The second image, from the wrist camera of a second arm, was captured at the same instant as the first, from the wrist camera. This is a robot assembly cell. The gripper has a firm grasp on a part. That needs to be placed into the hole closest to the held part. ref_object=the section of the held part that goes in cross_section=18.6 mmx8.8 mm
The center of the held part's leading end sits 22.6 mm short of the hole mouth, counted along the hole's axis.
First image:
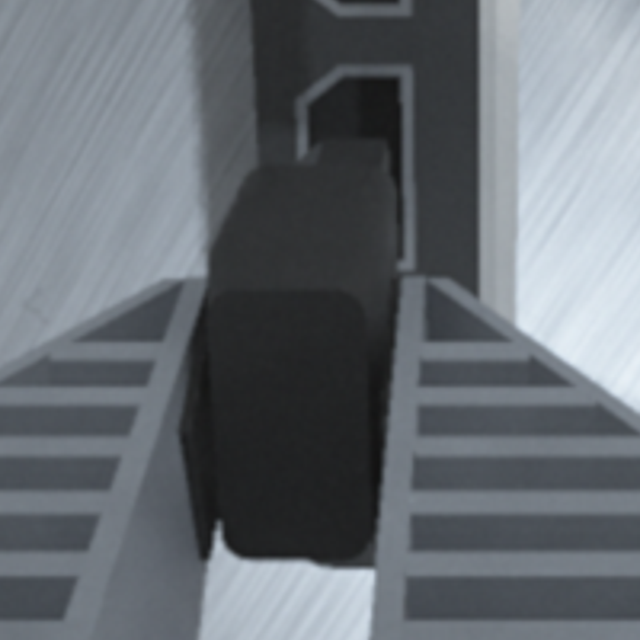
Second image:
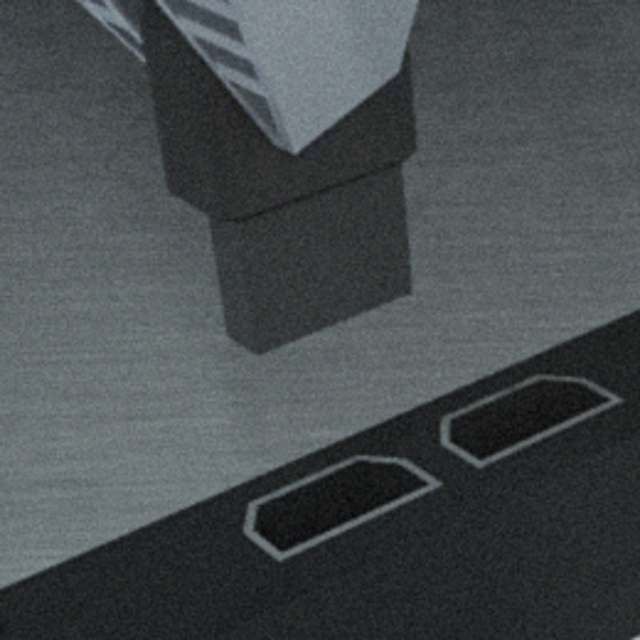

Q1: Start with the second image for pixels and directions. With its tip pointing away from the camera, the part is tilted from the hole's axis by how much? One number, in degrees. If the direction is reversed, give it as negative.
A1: 0

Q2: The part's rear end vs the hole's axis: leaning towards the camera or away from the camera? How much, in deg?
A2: 0°

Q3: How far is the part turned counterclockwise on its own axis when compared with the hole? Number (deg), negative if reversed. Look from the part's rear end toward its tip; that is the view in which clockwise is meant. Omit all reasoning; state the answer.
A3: 0

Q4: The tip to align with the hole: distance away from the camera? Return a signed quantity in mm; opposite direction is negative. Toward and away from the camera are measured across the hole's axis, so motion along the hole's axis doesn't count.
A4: 0.0

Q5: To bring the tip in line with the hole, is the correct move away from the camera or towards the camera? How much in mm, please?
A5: 0.0 mm
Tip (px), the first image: x=338, y=243
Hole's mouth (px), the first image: x=356, y=169
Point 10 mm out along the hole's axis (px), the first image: x=348, y=200
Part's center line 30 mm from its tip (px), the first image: x=301, y=389
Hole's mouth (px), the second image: x=333, y=500
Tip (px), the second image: x=311, y=310
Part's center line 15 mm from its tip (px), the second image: x=293, y=166
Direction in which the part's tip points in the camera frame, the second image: [0.06, 0.79, 0.61]
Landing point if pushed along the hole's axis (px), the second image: x=335, y=500
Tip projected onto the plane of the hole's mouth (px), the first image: x=357, y=168
